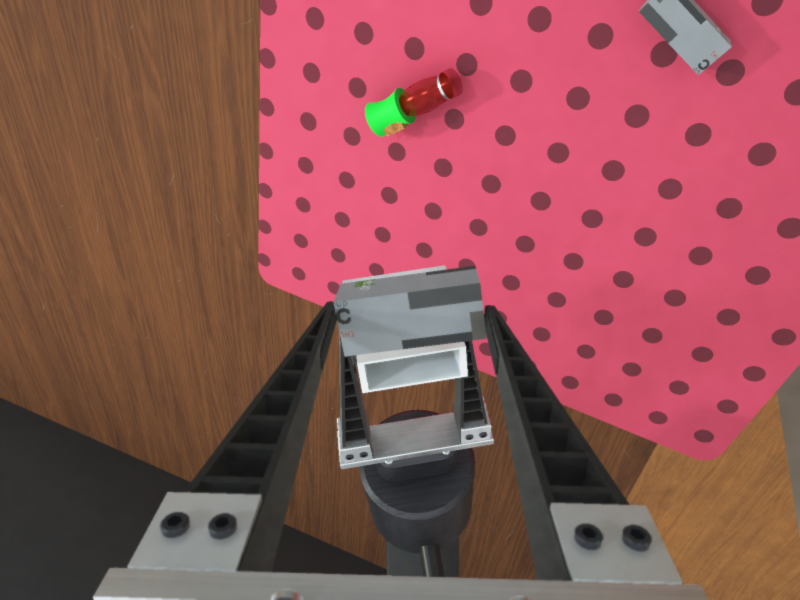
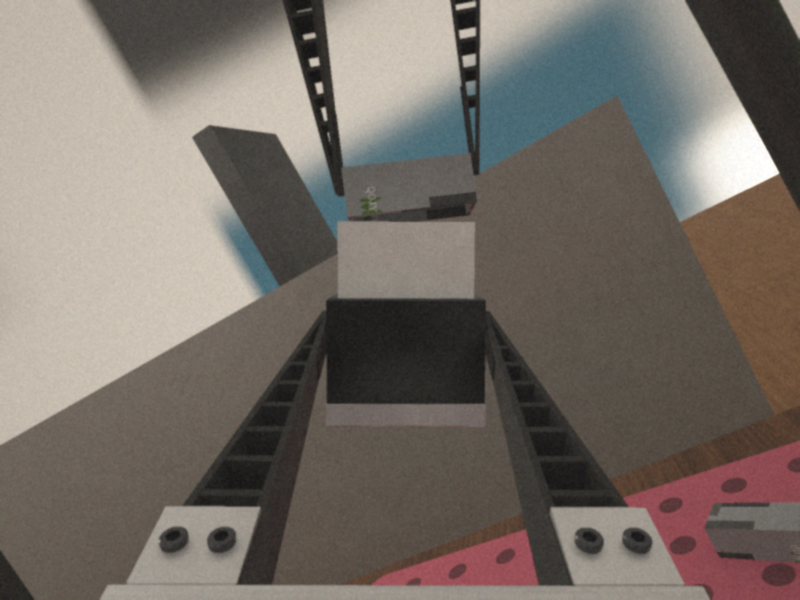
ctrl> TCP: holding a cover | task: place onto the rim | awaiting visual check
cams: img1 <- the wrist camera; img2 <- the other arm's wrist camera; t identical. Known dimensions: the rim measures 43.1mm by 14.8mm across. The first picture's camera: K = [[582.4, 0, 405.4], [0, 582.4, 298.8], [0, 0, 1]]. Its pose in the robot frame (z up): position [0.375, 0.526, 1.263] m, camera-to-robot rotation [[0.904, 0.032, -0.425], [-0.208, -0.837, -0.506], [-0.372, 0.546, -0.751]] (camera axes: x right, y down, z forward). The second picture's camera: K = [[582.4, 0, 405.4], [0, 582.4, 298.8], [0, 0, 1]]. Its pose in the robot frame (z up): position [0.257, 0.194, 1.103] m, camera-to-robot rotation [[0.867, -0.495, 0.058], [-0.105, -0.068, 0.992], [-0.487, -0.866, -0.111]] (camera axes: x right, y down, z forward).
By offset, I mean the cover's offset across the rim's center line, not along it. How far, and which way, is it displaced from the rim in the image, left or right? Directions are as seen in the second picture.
2 mm right

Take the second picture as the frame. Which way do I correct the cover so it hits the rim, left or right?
left

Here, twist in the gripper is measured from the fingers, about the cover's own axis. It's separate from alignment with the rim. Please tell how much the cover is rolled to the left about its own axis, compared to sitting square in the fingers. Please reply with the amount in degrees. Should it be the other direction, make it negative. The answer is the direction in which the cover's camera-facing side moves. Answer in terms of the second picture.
-10

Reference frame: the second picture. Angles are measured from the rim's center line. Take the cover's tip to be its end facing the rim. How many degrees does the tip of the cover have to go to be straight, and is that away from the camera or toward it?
10°, away from the camera

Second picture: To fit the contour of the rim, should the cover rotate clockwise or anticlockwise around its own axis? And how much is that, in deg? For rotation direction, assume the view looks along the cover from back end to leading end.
2 deg clockwise

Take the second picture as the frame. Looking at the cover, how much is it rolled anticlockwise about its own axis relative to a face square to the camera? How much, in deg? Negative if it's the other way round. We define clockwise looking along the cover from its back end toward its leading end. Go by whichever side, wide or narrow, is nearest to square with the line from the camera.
4

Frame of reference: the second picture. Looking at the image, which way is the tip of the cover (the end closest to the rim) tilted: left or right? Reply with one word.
right

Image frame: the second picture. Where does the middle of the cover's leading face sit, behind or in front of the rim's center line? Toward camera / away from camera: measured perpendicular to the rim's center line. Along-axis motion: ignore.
behind
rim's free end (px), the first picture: (413, 370)
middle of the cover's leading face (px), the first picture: (411, 300)
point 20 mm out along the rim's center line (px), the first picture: (420, 402)
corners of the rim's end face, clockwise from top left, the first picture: (357, 363), (465, 346), (467, 376), (362, 393)
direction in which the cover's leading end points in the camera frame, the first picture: [0.03, -0.35, 0.94]
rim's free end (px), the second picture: (406, 223)
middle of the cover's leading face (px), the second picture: (411, 216)
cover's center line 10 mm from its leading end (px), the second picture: (408, 191)
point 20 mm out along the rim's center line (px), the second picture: (406, 161)
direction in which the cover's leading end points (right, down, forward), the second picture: [0.13, 0.99, -0.11]
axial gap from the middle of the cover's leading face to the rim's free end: 5 mm
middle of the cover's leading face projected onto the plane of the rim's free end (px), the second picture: (411, 228)
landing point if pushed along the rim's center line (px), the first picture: (409, 294)
